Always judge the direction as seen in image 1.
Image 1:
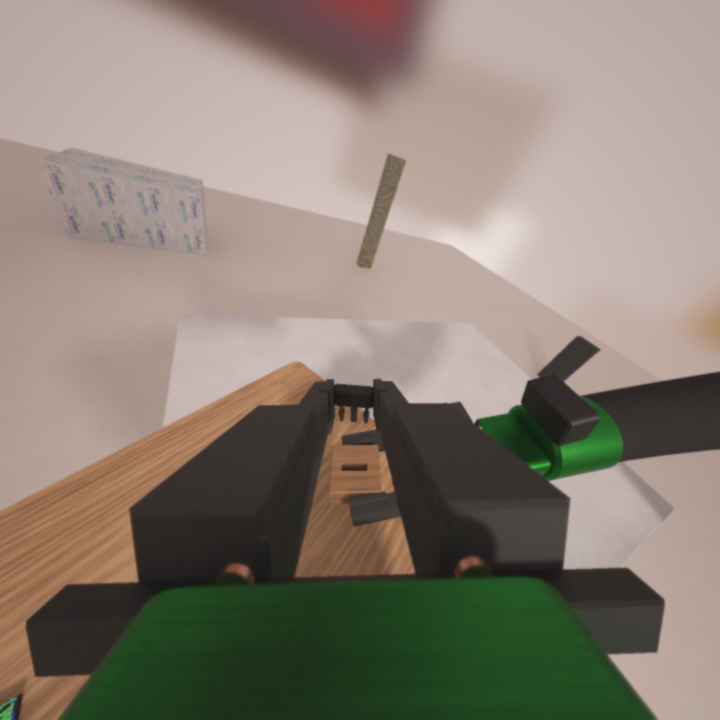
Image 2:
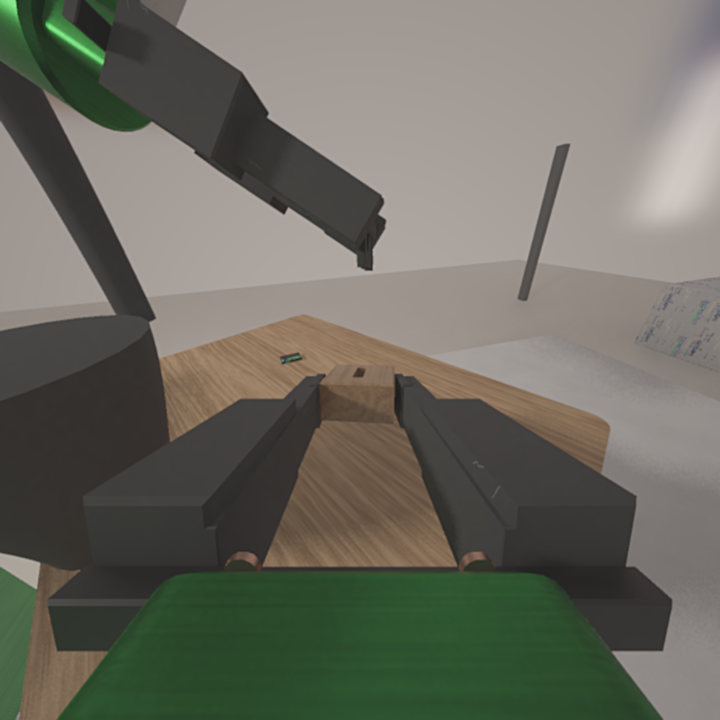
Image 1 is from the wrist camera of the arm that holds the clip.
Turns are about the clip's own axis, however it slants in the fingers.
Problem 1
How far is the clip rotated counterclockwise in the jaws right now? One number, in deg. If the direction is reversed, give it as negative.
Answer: -7
